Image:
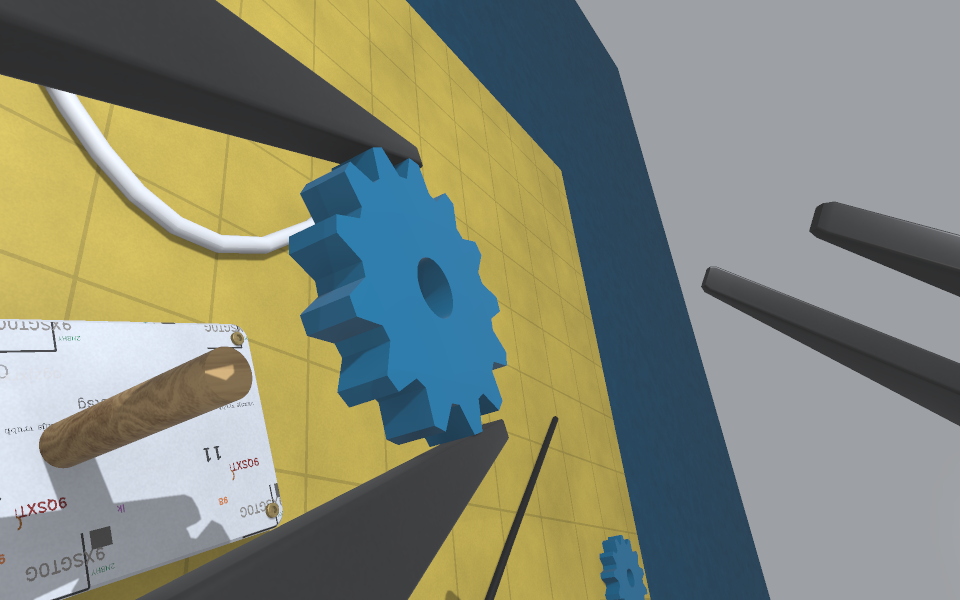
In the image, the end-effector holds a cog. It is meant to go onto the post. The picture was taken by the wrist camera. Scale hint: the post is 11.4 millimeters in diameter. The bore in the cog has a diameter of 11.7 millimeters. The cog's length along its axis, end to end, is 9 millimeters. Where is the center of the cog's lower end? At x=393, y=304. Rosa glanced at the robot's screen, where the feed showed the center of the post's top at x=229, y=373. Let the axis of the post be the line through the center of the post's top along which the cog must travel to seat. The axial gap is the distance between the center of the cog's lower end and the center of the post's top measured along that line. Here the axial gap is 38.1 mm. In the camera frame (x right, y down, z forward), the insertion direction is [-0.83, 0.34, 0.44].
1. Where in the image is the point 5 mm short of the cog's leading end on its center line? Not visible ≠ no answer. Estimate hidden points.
x=416, y=295

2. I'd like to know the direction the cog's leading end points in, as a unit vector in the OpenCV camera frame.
[-0.86, 0.32, 0.39]

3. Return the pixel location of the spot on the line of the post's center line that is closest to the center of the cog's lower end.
x=372, y=311

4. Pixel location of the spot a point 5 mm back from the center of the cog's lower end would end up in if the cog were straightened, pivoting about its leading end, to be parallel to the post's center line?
x=414, y=294

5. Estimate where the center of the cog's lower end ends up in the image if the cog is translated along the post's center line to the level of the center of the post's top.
x=254, y=364

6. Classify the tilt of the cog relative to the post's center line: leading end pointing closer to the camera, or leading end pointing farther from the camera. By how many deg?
3.2° closer

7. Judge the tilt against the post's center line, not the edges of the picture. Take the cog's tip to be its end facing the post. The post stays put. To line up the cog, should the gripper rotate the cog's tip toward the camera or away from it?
Rotate the tip 3.2° away from the camera.

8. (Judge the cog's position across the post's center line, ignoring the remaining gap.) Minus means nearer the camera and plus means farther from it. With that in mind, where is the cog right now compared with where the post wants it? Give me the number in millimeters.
+7.0 mm

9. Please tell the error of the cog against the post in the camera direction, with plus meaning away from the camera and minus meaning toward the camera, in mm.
+7.0 mm

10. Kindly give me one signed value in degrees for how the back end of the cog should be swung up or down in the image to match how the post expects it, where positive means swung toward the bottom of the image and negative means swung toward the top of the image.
-1.8°
